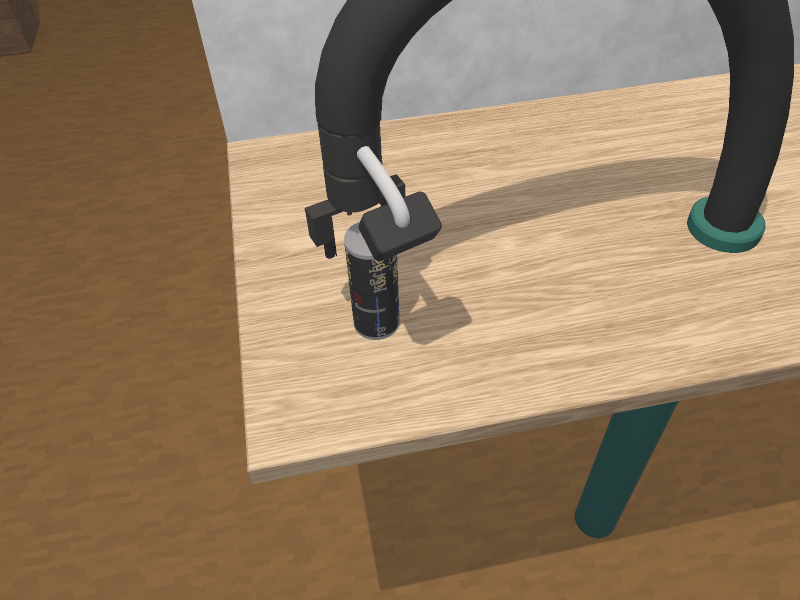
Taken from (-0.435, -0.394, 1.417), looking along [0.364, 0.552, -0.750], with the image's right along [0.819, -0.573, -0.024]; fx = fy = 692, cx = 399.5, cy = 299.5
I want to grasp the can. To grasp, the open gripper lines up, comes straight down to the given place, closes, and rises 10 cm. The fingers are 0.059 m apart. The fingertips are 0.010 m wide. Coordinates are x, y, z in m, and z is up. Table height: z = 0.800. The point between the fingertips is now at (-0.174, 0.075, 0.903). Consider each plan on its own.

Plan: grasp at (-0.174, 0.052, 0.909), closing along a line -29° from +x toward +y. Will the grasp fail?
No

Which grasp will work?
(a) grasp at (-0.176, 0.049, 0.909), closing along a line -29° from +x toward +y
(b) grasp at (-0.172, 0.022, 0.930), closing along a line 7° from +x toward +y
(a)

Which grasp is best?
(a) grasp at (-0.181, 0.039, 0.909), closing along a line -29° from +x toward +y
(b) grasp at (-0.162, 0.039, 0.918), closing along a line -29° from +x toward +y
(a)

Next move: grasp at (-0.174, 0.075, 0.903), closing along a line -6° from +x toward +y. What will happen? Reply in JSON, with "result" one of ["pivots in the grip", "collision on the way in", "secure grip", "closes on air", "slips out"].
{"result": "slips out"}
